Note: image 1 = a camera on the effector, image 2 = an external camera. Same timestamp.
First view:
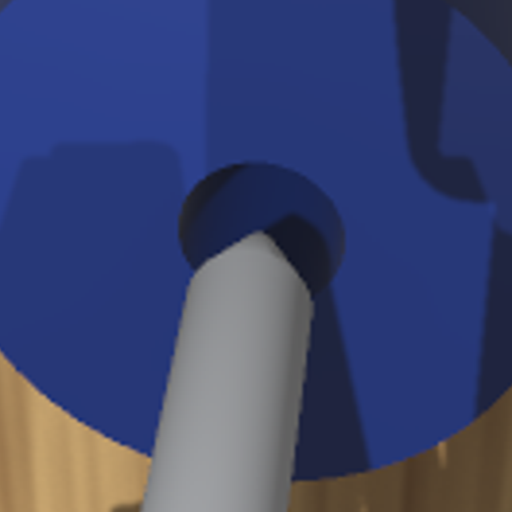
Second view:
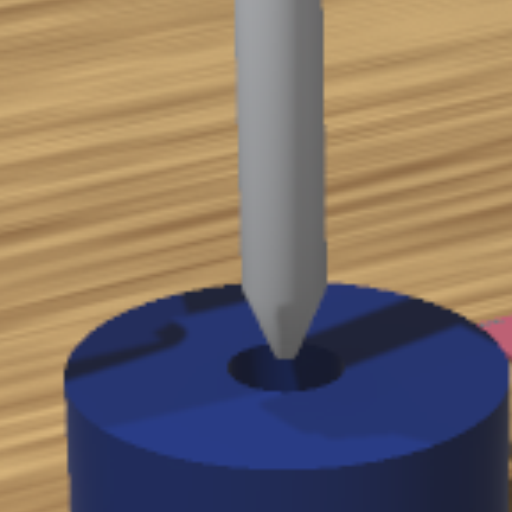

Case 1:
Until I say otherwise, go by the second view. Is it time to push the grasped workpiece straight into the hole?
Yes. It's lined up and straight, so push it straight in.

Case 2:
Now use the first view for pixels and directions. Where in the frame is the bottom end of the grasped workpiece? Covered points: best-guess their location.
(259, 245)

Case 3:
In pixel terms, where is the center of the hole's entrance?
(262, 236)

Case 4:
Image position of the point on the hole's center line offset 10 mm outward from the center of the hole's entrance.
(249, 309)

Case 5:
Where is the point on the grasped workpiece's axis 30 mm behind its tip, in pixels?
(218, 492)

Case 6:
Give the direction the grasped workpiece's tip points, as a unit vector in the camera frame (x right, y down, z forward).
[-0.05, -0.66, 0.75]

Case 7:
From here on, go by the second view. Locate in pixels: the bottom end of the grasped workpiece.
(285, 355)

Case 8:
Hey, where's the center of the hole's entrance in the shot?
(285, 366)

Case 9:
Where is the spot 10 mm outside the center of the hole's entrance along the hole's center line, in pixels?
(284, 281)

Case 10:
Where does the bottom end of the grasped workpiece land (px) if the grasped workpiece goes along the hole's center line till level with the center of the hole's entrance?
(285, 367)

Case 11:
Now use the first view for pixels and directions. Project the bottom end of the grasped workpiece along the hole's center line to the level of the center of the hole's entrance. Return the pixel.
(261, 236)
